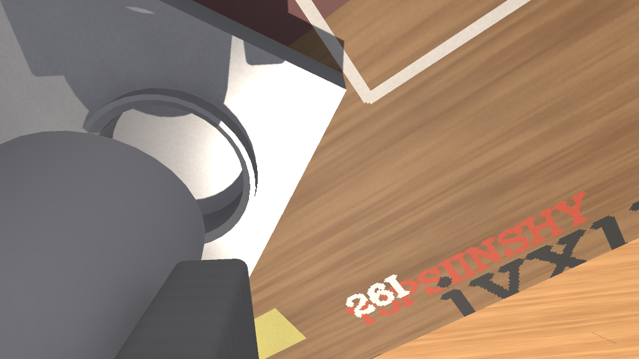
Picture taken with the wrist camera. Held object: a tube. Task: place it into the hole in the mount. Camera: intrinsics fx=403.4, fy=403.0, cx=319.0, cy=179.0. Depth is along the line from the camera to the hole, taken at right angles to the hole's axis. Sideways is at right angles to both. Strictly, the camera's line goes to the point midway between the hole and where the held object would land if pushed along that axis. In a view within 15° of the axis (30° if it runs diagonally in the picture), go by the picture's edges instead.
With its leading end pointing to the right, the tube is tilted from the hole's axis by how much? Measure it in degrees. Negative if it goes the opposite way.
-8
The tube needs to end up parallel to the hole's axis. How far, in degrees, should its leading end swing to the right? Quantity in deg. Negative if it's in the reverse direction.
+8
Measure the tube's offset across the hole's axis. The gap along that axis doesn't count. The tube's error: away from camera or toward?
Toward the camera.
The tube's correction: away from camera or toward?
Away from the camera.
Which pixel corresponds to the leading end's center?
(92, 228)
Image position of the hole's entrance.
(166, 180)
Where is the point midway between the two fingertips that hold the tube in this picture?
(40, 350)
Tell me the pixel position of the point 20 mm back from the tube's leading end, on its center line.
(38, 327)
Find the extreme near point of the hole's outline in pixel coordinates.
(208, 127)
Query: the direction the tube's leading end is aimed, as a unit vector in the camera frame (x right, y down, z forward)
[-0.11, -0.55, 0.83]
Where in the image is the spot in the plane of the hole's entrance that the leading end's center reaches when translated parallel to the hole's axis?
(158, 151)
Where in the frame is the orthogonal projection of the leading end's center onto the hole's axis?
(108, 265)
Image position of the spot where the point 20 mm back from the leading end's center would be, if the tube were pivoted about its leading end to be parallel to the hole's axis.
(16, 318)
